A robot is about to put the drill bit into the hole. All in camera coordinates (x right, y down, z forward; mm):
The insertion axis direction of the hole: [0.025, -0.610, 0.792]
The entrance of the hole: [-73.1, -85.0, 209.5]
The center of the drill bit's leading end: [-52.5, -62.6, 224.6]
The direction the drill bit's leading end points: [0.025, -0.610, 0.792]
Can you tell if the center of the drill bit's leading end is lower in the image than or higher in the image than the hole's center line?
Lower

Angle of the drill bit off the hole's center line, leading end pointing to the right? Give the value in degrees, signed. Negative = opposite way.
0.0

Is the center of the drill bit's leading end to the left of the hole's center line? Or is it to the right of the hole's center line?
Right
